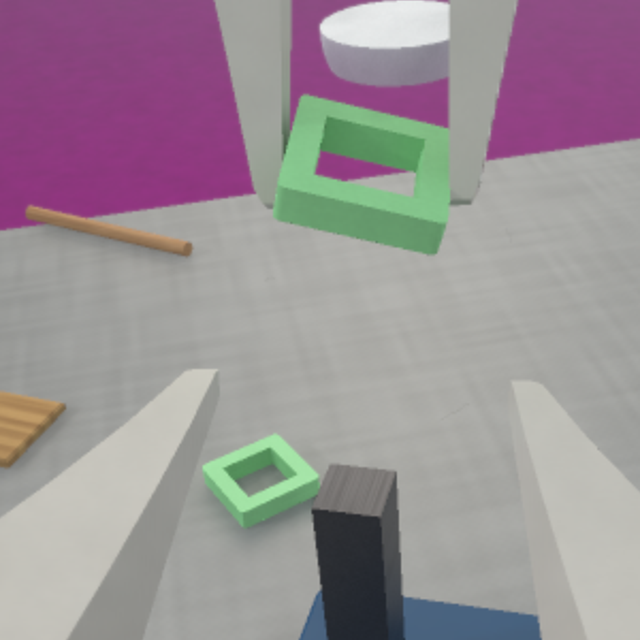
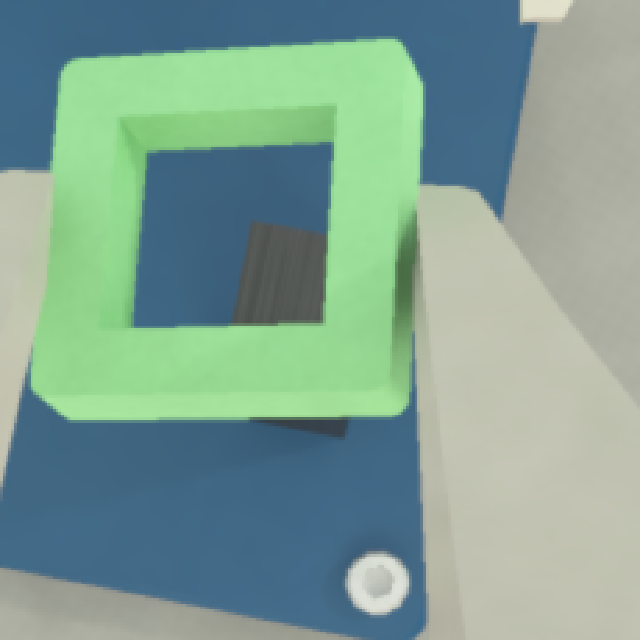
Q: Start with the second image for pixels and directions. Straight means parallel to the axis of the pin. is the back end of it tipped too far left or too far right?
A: left
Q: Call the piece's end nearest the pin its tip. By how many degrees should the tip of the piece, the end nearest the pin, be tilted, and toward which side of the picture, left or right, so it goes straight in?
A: 15° to the left
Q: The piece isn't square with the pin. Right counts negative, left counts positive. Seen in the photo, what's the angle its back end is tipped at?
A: 15°
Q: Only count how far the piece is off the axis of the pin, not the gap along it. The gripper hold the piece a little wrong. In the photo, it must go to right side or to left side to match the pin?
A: Right side
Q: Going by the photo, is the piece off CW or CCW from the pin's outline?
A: It's off 9° CCW.
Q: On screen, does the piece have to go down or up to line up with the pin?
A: Up
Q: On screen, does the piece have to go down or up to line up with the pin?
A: Up
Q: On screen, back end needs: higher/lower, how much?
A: Lower, 10°
